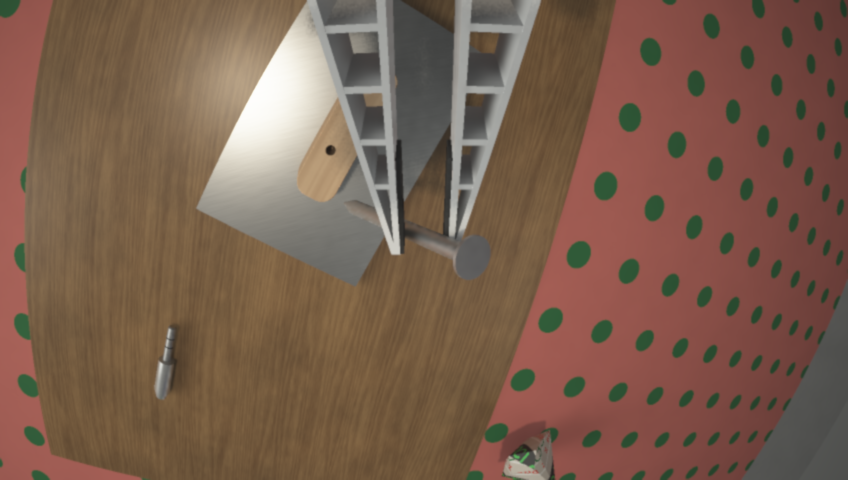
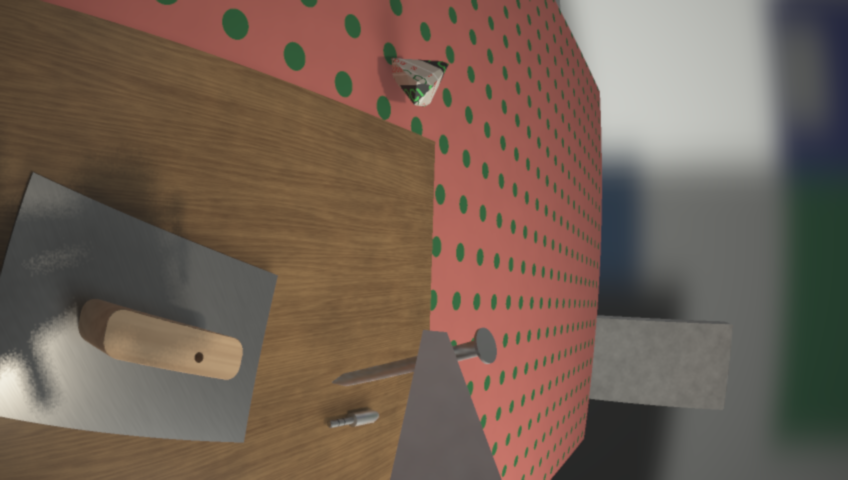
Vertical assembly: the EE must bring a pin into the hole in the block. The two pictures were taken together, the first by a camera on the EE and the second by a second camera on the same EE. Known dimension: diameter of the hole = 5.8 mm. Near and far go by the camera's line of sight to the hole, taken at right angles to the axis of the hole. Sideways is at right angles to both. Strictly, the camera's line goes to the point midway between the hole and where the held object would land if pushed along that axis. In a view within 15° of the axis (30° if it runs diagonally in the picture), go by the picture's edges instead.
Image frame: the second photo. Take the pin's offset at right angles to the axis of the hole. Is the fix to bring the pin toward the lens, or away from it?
Toward the lens, 8.2 mm.

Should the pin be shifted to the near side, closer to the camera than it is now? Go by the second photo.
Yes

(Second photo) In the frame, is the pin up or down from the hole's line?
It's up from the line in the frame.

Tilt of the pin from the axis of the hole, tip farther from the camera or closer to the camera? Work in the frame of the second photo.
Farther

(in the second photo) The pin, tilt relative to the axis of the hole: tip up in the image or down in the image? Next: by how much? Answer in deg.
Down, 17°

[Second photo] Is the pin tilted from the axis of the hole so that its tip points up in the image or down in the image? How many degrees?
Down, 17°
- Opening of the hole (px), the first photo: (330, 150)
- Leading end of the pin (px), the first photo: (344, 203)
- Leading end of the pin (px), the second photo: (332, 382)
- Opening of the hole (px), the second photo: (198, 357)
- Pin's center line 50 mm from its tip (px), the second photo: (427, 360)
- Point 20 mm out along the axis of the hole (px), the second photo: (219, 365)
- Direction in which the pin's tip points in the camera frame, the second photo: [-0.76, 0.34, 0.55]
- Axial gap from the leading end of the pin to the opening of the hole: 85.9 mm
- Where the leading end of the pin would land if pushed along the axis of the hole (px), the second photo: (215, 347)
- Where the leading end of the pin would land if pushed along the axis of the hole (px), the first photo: (333, 170)

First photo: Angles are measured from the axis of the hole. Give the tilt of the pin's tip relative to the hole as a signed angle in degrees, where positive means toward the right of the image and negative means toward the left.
-21°

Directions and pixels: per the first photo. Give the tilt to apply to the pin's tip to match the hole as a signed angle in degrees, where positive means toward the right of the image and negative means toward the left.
+21°
